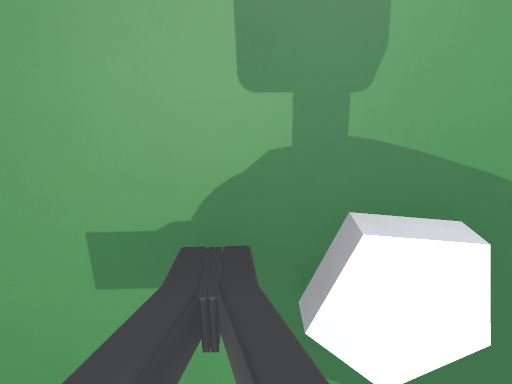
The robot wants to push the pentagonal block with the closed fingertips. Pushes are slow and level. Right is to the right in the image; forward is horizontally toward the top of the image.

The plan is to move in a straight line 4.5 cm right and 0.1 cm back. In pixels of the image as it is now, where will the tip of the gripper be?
(369, 270)

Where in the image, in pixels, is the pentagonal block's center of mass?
(396, 298)

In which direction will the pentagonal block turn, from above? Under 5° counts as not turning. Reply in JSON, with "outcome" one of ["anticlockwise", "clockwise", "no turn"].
{"outcome": "clockwise"}
